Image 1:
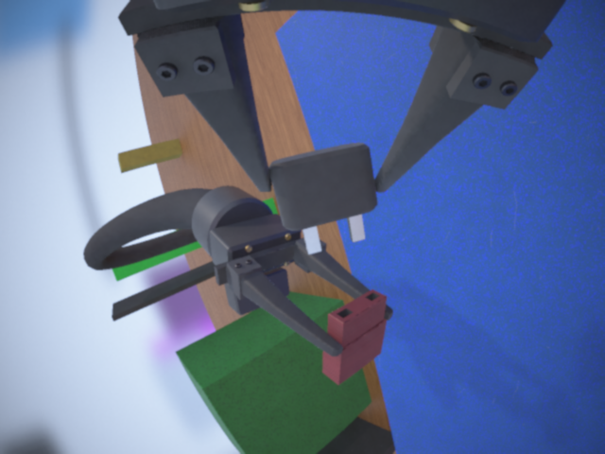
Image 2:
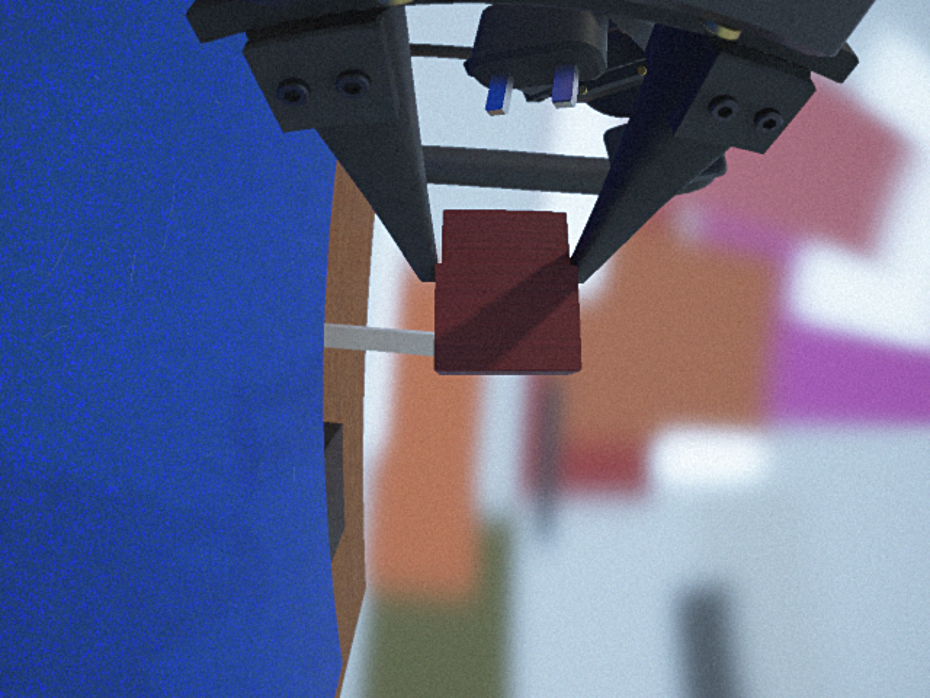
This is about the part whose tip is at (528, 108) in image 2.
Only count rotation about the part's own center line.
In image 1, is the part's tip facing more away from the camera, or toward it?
Away
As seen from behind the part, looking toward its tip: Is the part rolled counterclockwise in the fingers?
Yes
